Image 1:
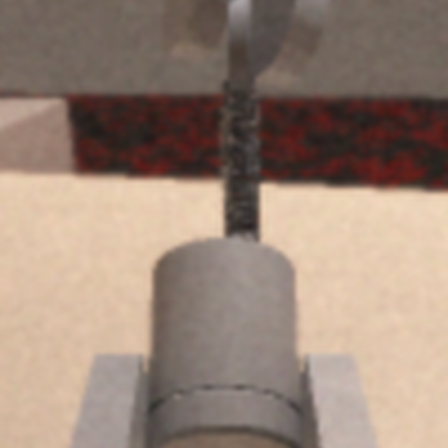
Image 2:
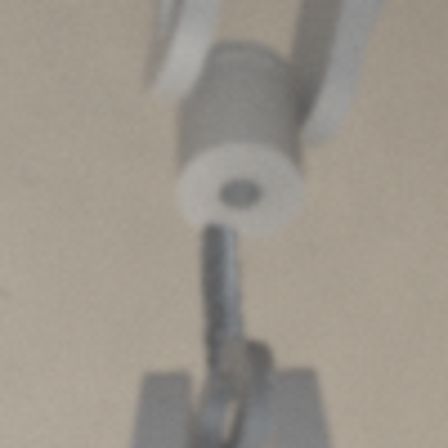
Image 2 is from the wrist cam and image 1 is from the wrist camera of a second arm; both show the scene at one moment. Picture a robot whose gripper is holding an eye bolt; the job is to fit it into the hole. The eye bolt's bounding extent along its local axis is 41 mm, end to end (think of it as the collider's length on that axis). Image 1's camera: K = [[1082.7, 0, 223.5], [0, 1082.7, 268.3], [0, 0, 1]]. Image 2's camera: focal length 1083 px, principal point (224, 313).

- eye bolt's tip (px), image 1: (242, 244)
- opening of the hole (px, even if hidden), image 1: (224, 276)
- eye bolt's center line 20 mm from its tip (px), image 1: (240, 116)
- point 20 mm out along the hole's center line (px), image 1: (224, 148)
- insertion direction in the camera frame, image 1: [0.00, 0.85, -0.53]
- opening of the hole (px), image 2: (240, 194)
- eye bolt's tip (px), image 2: (218, 234)
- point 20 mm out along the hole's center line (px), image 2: (244, 302)
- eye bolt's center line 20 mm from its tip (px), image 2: (224, 342)
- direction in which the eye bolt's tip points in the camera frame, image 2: [-0.04, -0.71, 0.71]
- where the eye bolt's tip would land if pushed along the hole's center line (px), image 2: (217, 202)
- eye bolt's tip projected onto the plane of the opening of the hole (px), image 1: (242, 287)
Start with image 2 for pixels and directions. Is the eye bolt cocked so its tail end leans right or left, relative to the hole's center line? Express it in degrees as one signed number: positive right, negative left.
2
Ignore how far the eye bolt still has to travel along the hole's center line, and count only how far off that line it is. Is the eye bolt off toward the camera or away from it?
away
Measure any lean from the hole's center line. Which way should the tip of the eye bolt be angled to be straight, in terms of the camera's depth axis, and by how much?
Toward the camera, 3°
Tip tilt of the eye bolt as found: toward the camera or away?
As found, the tip is tilted 3° away from the camera.
